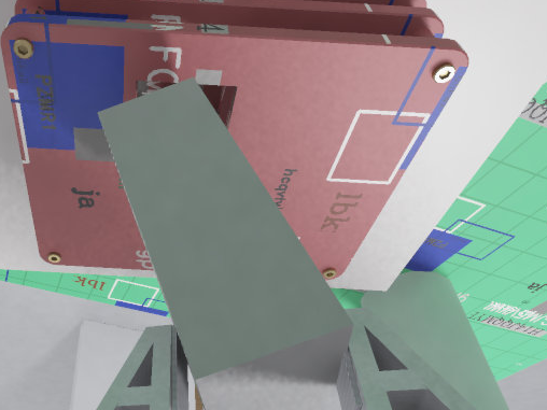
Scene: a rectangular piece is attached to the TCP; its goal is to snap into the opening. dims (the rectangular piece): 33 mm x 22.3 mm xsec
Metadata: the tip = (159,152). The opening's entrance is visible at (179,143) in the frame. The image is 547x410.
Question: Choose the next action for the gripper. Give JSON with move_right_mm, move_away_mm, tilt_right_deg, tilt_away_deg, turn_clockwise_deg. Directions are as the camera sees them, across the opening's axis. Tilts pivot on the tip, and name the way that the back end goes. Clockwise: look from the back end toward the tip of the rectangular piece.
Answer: {"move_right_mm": 5.0, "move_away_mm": 6.2, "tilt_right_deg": -17, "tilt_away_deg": 0, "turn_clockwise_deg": 16}
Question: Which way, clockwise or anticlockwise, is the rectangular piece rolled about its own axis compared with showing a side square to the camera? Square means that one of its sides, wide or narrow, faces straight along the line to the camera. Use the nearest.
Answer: clockwise
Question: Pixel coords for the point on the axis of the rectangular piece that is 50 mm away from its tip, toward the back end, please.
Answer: (237,317)
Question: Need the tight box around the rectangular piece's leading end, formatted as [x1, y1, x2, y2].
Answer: [97, 76, 210, 212]
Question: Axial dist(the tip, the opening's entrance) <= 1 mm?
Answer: no
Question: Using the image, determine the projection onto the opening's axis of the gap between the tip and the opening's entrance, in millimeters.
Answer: 11.5 mm
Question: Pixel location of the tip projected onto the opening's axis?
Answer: (179,171)
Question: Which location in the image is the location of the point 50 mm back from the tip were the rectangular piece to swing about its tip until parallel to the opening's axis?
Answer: (156,327)
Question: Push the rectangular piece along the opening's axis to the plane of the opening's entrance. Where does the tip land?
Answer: (160,124)
